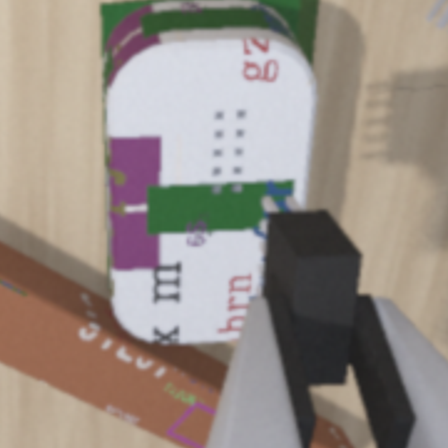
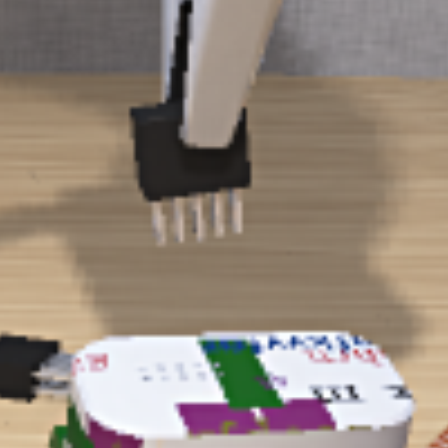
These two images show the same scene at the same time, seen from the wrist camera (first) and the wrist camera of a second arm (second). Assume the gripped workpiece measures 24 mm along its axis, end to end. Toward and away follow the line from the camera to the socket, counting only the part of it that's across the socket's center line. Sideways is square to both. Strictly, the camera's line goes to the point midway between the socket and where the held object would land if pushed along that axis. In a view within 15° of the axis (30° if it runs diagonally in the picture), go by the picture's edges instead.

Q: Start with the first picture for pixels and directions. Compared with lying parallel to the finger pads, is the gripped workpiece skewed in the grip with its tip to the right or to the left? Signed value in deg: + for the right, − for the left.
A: -4.6
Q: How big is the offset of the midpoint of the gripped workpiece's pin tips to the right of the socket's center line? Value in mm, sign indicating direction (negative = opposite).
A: 2
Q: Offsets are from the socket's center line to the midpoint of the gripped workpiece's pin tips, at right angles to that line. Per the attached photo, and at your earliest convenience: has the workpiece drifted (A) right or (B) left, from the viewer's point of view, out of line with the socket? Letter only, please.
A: A
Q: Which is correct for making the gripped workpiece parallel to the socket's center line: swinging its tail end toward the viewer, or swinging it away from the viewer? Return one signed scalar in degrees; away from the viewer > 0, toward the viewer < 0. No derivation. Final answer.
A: 7.3
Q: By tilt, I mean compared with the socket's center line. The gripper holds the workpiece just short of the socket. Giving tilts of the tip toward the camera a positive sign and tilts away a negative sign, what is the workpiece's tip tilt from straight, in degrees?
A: -7.3°
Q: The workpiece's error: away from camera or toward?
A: Away from the camera.
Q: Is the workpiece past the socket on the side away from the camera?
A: Yes
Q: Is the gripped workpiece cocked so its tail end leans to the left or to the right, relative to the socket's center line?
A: Right
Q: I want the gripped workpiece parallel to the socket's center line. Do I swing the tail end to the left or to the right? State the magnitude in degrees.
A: 6.1° left
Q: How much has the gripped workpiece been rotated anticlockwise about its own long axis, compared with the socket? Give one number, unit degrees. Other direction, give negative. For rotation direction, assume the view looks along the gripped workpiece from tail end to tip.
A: -2.0
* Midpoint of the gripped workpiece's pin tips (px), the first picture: (274, 244)
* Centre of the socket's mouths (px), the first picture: (228, 153)
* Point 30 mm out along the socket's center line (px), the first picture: (260, 254)
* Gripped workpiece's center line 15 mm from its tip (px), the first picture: (303, 292)
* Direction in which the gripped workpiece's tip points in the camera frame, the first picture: [-0.08, -0.42, 0.90]
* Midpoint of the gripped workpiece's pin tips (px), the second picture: (198, 234)
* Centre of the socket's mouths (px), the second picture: (181, 371)
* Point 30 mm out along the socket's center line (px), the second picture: (197, 219)
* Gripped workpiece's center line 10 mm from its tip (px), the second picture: (193, 181)
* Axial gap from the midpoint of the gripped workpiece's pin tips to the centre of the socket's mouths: 26 mm
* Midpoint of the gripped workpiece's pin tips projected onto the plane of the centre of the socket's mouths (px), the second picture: (185, 362)
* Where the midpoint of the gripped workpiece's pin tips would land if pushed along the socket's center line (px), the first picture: (245, 159)
